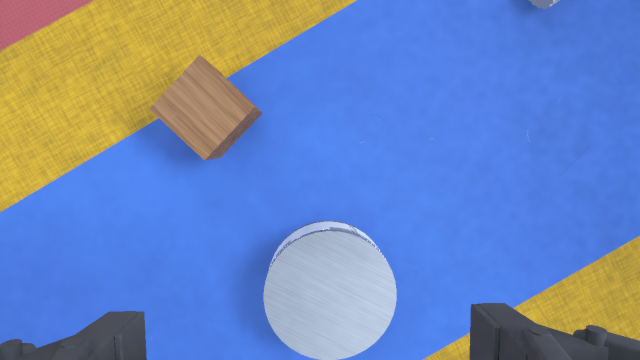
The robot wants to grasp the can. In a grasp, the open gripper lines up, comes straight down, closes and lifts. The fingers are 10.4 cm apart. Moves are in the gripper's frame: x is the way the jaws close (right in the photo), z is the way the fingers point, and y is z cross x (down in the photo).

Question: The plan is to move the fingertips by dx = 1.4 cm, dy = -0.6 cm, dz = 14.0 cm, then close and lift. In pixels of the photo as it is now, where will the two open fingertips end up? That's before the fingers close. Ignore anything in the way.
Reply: (252, 230) and (405, 228)

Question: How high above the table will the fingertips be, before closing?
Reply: 1.6 cm

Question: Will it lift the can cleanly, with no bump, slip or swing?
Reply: No

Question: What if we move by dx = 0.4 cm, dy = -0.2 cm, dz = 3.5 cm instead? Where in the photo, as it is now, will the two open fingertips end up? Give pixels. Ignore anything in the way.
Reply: (190, 296) and (443, 291)

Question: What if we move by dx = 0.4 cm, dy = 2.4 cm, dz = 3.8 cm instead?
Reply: (195, 355) and (440, 349)

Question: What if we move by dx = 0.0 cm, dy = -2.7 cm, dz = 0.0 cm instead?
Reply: (142, 262) and (471, 256)

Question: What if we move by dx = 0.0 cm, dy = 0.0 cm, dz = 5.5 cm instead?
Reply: (195, 284) and (421, 280)
